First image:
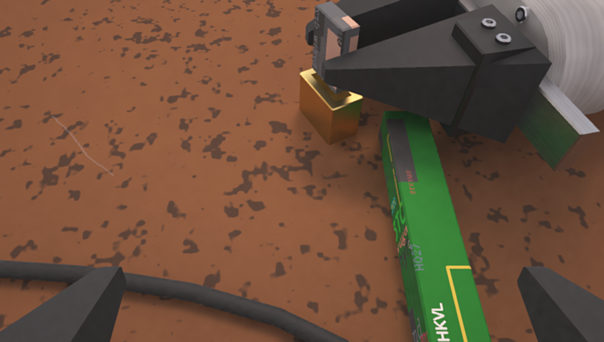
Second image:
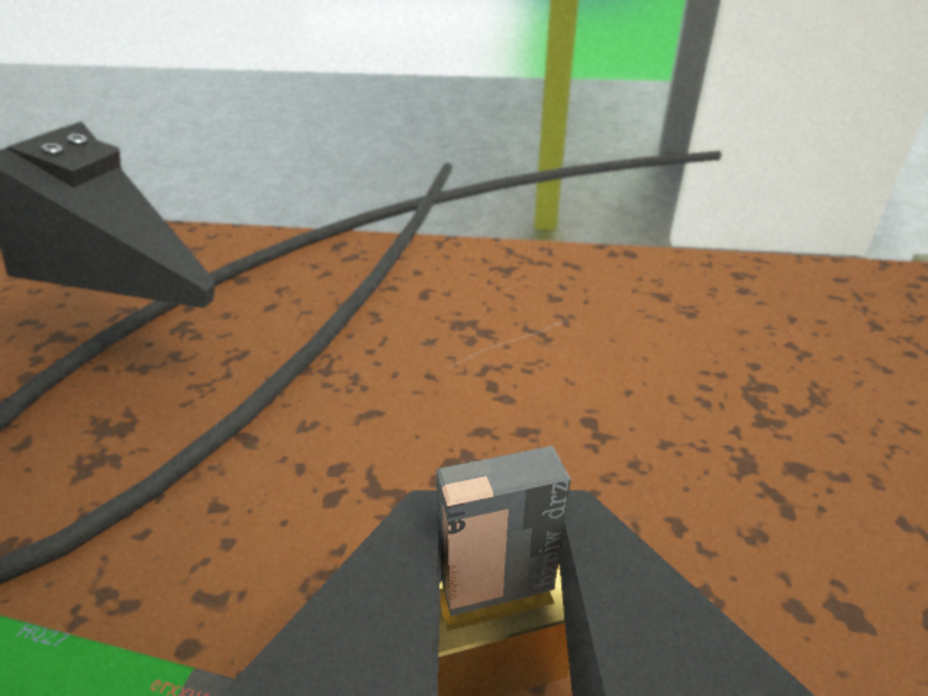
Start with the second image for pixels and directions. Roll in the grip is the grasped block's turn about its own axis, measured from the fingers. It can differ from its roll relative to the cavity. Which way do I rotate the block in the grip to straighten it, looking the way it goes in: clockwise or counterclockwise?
clockwise
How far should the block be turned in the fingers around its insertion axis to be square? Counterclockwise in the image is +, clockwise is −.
-15°
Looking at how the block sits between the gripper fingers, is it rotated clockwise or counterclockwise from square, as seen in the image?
Counterclockwise
